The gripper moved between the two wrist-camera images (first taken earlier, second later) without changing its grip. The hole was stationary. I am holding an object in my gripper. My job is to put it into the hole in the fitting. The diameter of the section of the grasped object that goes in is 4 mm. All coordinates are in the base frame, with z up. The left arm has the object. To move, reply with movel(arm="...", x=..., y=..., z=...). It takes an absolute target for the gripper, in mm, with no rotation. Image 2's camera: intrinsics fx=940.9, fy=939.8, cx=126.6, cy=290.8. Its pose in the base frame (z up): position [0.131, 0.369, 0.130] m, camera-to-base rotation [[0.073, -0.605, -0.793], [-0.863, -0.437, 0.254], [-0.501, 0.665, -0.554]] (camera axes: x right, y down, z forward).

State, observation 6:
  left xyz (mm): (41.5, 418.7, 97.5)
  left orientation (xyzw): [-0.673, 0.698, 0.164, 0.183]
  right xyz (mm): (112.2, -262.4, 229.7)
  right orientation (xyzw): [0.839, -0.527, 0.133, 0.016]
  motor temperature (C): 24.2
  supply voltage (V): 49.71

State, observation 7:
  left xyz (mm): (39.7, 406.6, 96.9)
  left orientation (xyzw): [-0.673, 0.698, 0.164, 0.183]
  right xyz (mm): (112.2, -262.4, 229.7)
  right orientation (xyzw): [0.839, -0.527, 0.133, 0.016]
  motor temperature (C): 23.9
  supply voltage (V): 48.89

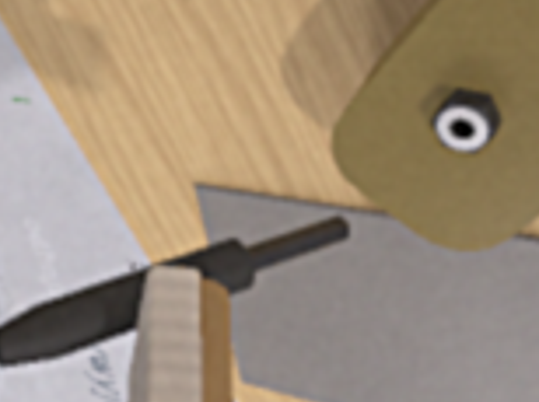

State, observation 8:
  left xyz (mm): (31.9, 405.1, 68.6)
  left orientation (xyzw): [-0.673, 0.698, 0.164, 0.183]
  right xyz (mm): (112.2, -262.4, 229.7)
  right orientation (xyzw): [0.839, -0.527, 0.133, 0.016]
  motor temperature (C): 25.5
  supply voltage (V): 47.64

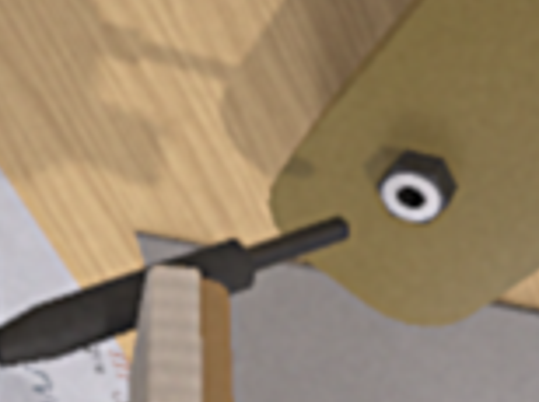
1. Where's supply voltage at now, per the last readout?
47.64 V
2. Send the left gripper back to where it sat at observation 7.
movel(arm="left", x=39.7, y=406.6, z=96.9)
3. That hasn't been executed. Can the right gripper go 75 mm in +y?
movel(arm="right", x=112.2, y=-187.4, z=229.7)
